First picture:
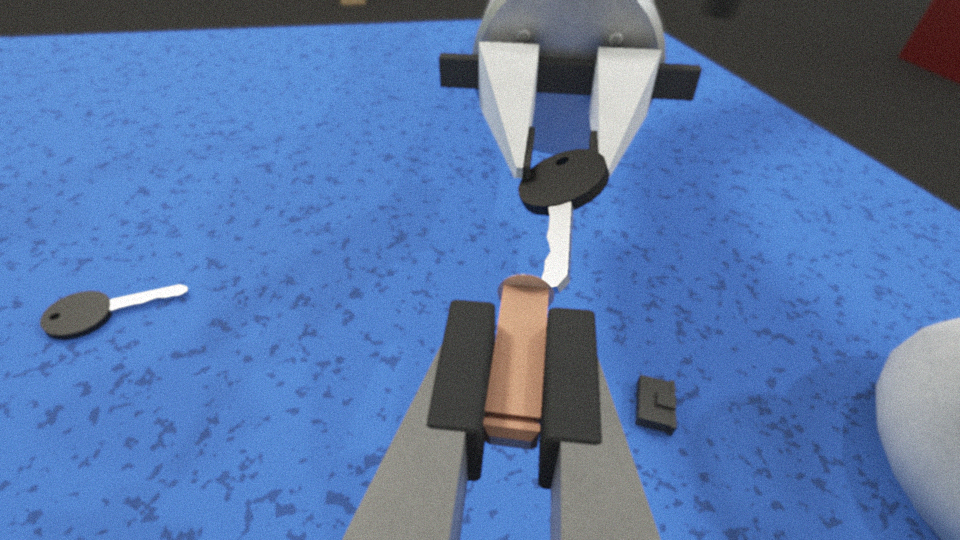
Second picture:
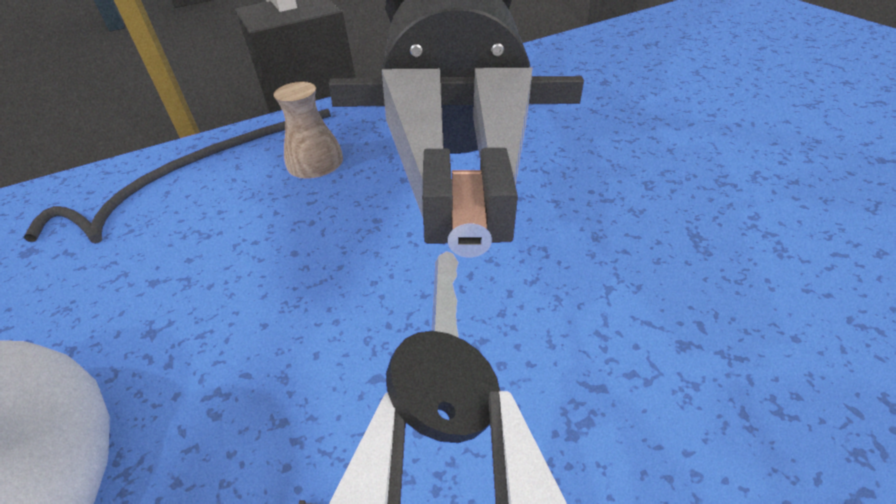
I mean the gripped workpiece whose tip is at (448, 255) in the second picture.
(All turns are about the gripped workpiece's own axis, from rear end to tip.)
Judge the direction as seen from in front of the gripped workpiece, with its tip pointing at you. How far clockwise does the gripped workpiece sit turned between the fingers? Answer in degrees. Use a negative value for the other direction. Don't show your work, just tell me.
-23
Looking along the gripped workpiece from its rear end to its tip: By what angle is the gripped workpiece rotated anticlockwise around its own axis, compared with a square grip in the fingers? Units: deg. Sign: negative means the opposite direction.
-23
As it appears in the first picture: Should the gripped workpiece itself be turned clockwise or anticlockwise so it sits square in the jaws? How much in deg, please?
clockwise, 23°
